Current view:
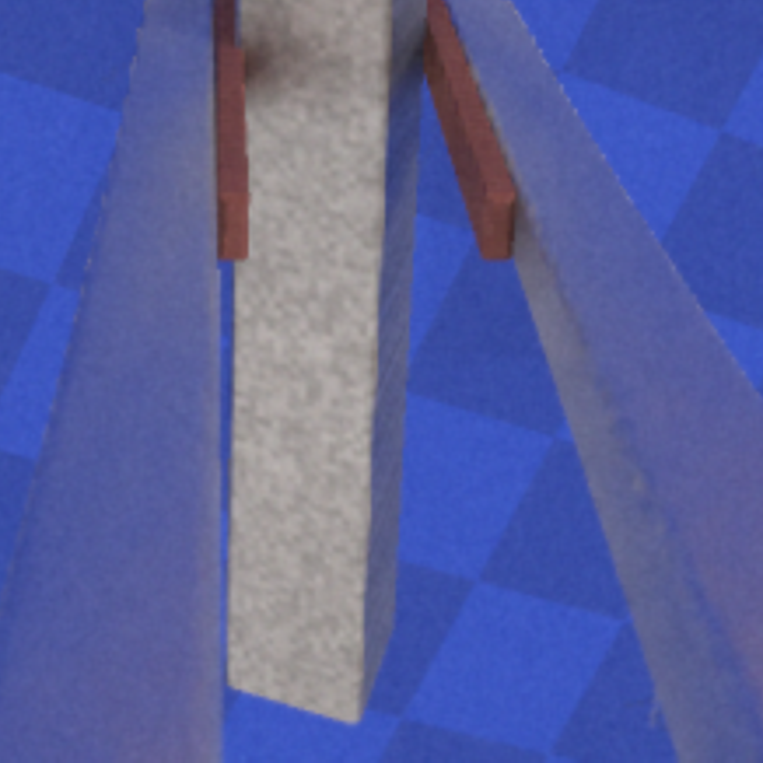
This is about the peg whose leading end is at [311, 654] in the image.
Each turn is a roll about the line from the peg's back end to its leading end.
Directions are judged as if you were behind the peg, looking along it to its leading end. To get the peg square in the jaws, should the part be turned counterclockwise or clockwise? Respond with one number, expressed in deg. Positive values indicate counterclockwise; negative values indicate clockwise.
21

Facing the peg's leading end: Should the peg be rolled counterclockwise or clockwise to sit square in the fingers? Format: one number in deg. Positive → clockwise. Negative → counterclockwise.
21
